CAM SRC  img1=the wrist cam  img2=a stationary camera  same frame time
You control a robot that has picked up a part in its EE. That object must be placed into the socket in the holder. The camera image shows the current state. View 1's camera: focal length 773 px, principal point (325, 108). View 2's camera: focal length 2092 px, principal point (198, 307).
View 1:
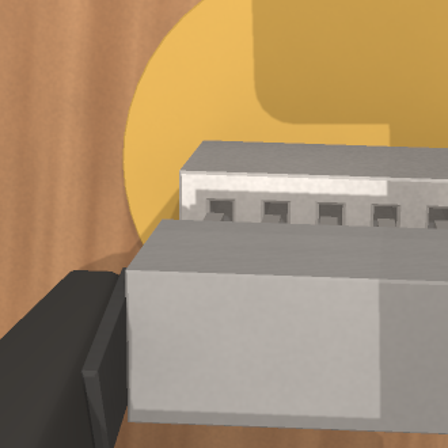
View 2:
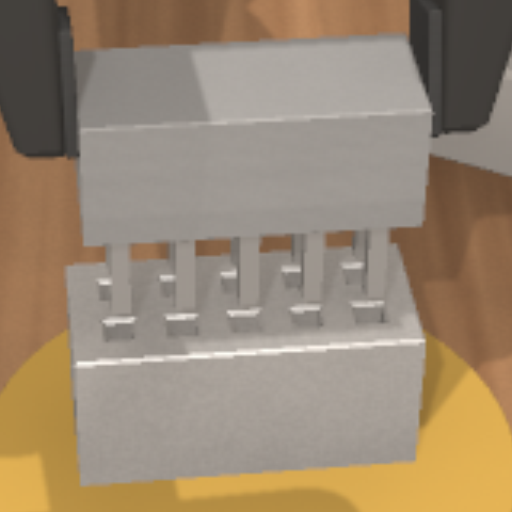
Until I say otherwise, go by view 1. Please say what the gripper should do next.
It's lined up and straight, so slide it straight in.
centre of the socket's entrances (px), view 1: (329, 243)
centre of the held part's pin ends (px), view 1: (327, 251)
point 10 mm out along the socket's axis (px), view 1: (328, 268)
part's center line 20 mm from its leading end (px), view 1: (325, 312)
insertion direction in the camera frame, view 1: [0.01, -0.17, 0.99]
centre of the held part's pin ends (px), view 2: (243, 279)
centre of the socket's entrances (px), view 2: (241, 300)
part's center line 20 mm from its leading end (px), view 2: (246, 150)
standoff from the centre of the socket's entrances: 3.5 mm
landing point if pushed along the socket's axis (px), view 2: (243, 300)
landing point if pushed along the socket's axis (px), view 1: (328, 243)
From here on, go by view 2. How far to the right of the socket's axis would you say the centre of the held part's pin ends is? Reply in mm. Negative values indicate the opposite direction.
0.2
